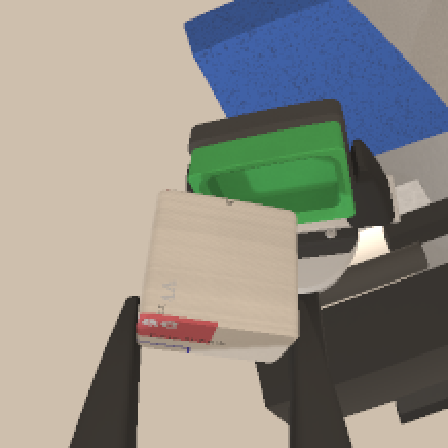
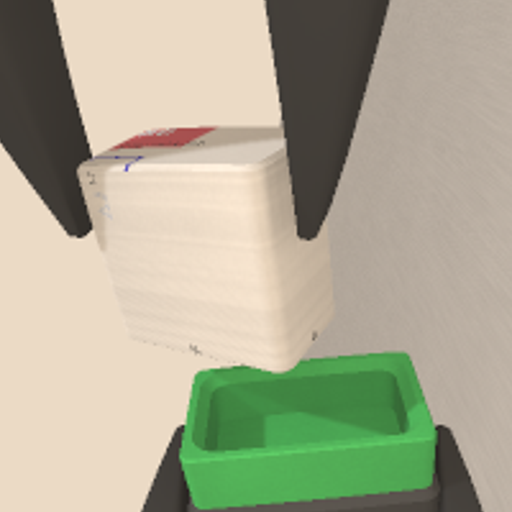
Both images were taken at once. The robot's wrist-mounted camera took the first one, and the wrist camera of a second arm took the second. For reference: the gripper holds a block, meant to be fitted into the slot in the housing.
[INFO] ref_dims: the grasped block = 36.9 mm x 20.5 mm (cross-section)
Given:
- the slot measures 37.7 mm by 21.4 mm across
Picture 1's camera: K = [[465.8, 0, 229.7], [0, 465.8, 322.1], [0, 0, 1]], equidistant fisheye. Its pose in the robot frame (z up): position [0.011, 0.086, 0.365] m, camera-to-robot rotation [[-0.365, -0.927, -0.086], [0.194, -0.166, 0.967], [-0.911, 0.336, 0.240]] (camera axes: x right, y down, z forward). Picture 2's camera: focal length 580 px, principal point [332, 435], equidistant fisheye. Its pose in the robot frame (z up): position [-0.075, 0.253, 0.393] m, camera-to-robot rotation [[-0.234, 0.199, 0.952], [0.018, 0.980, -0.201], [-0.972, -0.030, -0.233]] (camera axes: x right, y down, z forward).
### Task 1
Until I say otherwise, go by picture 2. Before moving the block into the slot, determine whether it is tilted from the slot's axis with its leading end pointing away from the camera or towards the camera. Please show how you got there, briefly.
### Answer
If it were straight, the block would be seen about 62° from end-on
It's seen about 58° from end-on
Its back end leans 62 - 58 = 4° towards the camera, so its leading end points away from the camera
=> away
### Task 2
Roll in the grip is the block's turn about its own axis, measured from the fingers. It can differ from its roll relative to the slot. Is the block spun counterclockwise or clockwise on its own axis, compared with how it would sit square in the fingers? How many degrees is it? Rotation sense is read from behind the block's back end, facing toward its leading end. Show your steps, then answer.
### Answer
Across its leading end, its midline runs from [157, 312] to [312, 343]
Square in the fingers, that would run from [148, 322] to [319, 331]
So it's rolled about 12° clockwise
=> 12 degrees clockwise
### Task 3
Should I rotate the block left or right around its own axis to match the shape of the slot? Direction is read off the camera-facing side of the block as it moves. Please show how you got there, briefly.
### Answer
Across its leading end, its midline runs from [157, 312] to [312, 343]
Matched to the slot, that would run from [139, 339] to [321, 314]
So it's rolled about 30° left
=> right
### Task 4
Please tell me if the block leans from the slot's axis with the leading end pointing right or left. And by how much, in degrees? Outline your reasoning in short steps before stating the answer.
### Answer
Leading end at [228, 326]
30 mm back along its center line: [197, 176]
If it were straight, that would be at [204, 171]
The difference has a component of 6.3 px left
At about 6.11 px/mm, that's 6.3 / 6.11 = 1.0 mm
Its back end leans asin(1.0 / 30) = 2° that way, so its leading end points right
=> 2 degrees right
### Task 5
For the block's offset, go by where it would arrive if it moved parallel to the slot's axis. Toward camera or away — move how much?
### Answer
8.7 mm toward the camera.
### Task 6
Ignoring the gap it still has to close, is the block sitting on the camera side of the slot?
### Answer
No
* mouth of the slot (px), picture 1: [275, 196]
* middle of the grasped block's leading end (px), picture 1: [222, 220]
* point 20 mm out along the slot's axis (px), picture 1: [275, 249]
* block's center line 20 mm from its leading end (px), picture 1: [218, 284]
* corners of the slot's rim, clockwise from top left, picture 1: [202, 183], [332, 159], [342, 210], [225, 228]
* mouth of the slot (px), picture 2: [304, 399]
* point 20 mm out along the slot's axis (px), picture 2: [294, 305]
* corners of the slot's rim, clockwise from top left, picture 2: [210, 377], [393, 360], [413, 425], [201, 446]
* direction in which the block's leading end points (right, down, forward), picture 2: [0.07, 0.71, 0.70]
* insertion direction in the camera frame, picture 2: [0.05, 0.76, 0.64]
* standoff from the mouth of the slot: 13.3 mm
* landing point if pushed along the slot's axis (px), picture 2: [238, 383]
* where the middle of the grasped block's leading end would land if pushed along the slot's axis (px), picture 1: [225, 186]
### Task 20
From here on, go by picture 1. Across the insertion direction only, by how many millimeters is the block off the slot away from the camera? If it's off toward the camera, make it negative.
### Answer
-3.5 mm
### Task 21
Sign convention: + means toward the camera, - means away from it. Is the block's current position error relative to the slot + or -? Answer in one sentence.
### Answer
The error is +.
